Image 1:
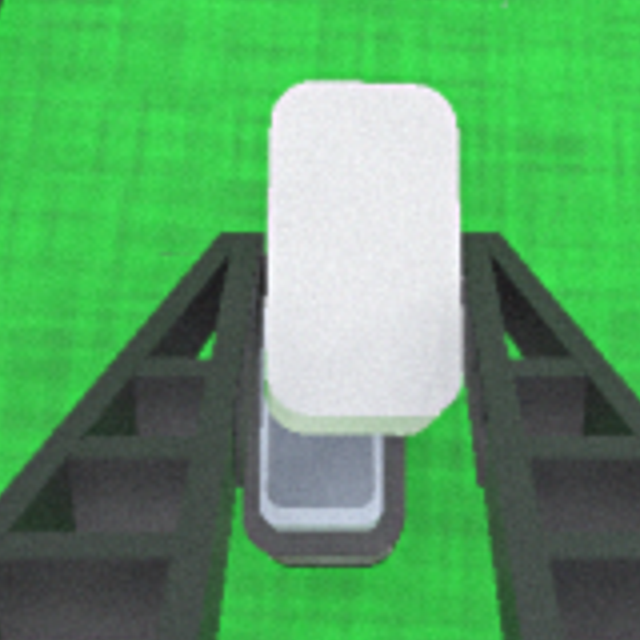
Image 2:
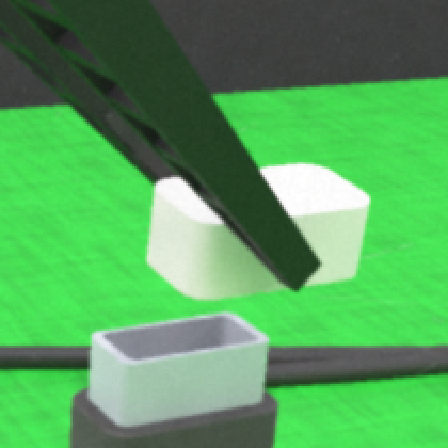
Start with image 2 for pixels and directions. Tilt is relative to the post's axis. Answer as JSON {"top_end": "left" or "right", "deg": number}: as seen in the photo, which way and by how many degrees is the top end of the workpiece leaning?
{"top_end": "right", "deg": 2}
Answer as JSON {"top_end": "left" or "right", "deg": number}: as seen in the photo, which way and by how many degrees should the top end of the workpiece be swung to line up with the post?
{"top_end": "left", "deg": 2}
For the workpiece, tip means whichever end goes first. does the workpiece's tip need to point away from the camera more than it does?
no
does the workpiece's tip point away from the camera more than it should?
yes
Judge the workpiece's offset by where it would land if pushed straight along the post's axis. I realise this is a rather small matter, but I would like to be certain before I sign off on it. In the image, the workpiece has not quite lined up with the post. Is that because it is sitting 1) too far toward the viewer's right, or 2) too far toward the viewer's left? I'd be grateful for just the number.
1
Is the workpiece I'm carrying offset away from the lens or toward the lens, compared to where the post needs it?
It's offset away from the lens.
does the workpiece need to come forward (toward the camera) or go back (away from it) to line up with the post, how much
forward, 2.6 mm
